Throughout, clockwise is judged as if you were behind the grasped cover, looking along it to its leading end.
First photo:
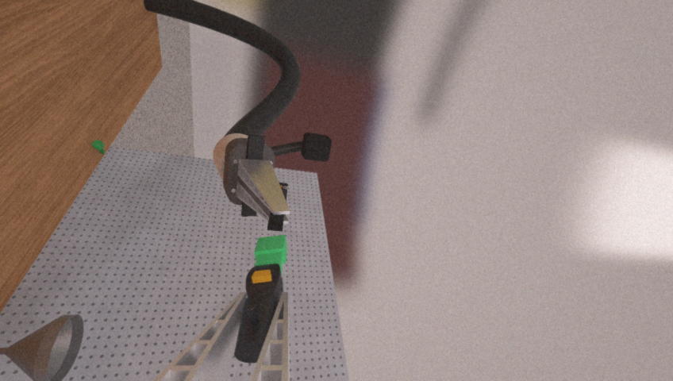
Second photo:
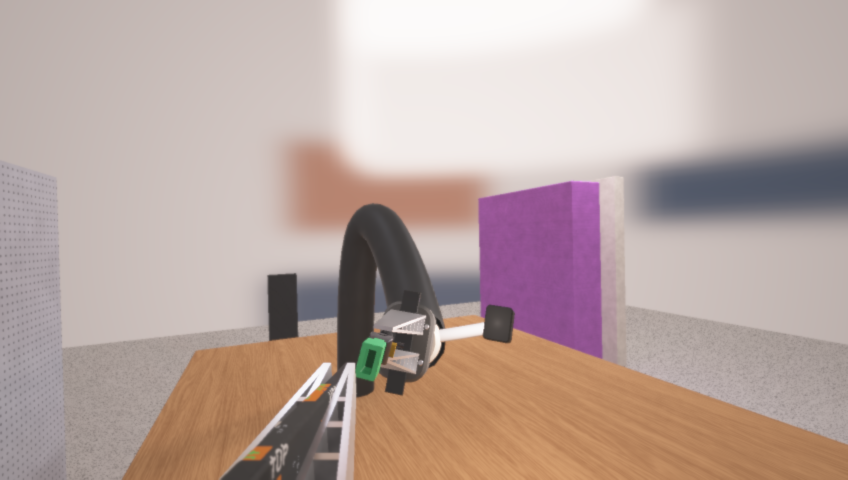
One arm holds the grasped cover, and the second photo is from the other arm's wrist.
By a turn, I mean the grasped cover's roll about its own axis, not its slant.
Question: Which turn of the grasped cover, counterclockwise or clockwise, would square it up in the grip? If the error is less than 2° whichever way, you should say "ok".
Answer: Clockwise
